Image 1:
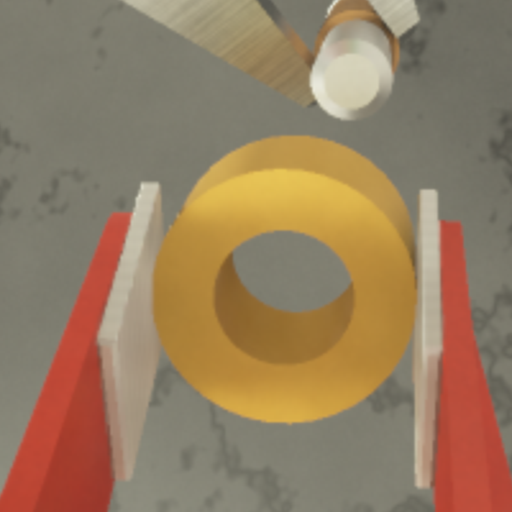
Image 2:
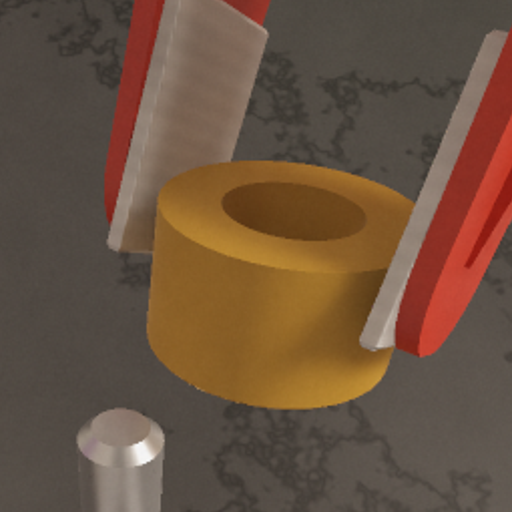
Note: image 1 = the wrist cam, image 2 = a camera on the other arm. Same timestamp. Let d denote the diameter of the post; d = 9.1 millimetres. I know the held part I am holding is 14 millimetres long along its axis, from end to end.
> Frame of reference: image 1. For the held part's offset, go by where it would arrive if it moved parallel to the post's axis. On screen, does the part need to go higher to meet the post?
Yes
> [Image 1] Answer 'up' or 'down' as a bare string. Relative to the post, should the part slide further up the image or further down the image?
up
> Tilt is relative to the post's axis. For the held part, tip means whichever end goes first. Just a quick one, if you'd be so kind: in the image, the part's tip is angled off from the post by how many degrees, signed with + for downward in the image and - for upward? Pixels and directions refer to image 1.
-3°
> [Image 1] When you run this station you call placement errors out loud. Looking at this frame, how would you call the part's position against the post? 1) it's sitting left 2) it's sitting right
1
